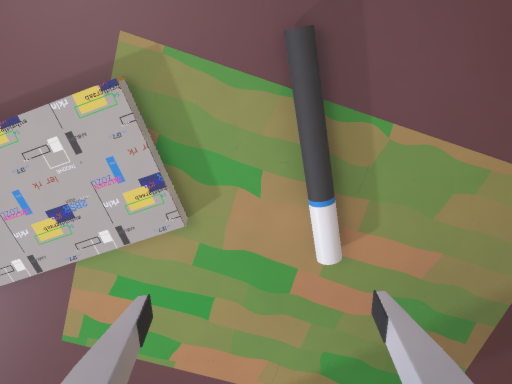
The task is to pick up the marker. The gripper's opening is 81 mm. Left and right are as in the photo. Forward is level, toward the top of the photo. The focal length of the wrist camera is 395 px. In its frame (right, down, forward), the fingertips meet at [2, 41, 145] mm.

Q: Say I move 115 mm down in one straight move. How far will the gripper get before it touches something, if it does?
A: About 95 mm

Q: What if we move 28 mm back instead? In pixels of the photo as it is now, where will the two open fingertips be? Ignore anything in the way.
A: [158, 364] and [364, 361]

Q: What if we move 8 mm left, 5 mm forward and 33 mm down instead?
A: [151, 248] and [335, 244]
